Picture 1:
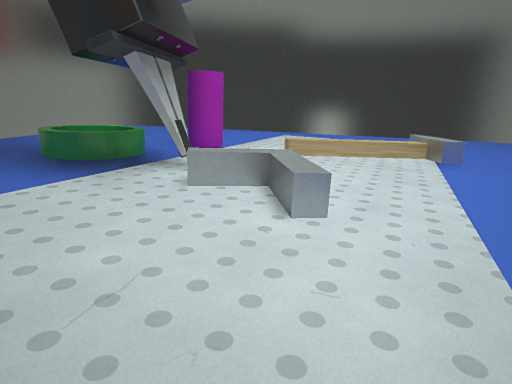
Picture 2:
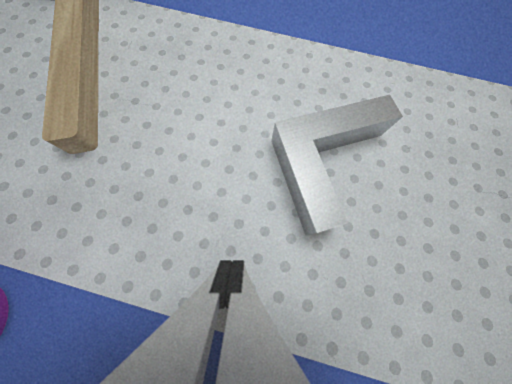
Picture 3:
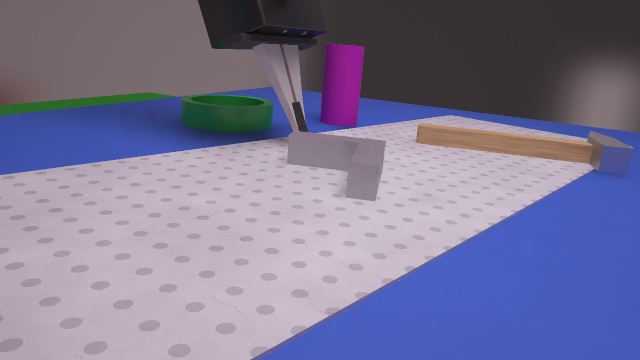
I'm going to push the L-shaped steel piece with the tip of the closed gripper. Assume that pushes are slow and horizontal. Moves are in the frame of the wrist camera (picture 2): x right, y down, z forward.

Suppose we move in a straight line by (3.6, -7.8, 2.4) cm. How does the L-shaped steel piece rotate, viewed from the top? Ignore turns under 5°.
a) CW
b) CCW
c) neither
a
